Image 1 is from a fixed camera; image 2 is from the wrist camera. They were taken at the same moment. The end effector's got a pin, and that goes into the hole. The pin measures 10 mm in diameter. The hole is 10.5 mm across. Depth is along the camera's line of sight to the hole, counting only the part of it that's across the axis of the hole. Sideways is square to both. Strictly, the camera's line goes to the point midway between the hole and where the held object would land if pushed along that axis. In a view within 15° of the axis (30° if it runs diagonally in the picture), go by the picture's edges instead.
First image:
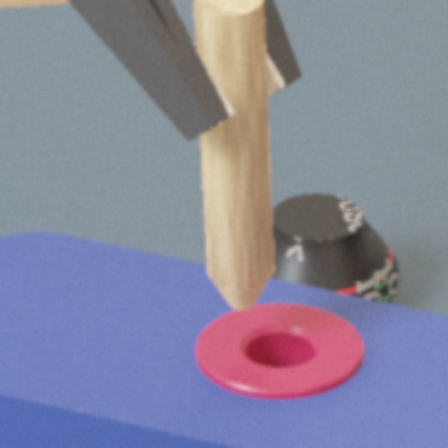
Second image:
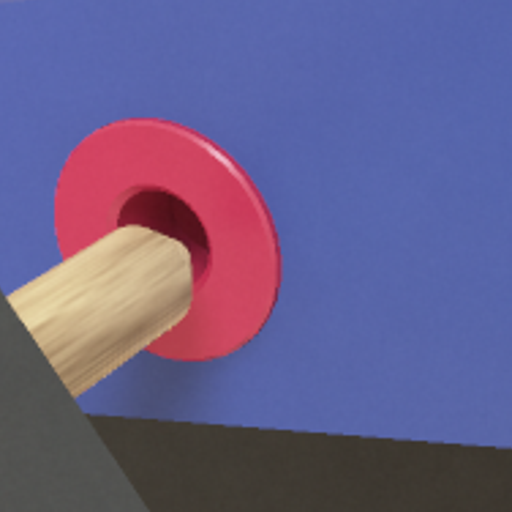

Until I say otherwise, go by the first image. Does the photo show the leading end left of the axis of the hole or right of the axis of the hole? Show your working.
Leading end at (242, 304), hole at (280, 346)
Gap along the axis ≈ 6.4 mm
Pushed straight in, it lands at (242, 340)
Its miss has a component of 37.3 px left
Scale that way ≈ 6.67 px/mm
Offset = 37.3 / 6.67 = 5.6 mm
Answer: Left

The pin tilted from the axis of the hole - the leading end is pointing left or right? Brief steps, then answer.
Leading end at (242, 304)
30 mm back along its center line: (234, 128)
If it were straight, that would be at (241, 128)
The difference has a component of 7.1 px left
At about 6.91 px/mm, that's 7.1 / 6.91 = 1.0 mm
Its tail end leans asin(1.0 / 30) = 2° that way, so its leading end points right
Answer: Right

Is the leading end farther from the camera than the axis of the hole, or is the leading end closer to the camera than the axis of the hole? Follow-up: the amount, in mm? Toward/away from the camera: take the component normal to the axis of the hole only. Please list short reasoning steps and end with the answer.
The first image: leading end at (242, 304), hole at (280, 346)
The second image: leading end at (174, 257), hole at (157, 242)
Let g be the gap along the axis, d the offset away from the first image's camera, and s the offset to the right in the first image
s ≈ -5.6 mm
In the first image it looks 6.3 mm out along the axis: 0.84 g + 0.54 d = 6.3
In the second image it looks 2.0 mm across the axis (down is positive): 1.0 d - 0.07 s = 2.0
Solving: g = 6.5 mm, d = 1.6 mm
Answer: Farther, 1.6 mm
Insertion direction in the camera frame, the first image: [-0.02, 0.83, 0.56]
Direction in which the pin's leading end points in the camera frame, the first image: [0.01, 0.83, 0.56]
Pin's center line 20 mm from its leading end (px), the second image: (63, 331)
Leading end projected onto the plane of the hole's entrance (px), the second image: (206, 235)

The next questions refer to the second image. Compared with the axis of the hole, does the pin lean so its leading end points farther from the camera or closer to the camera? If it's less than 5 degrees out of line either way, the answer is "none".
none

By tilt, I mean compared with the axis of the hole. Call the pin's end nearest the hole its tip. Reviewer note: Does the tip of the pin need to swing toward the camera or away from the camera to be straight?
The tip needs to swing 2° toward the camera.
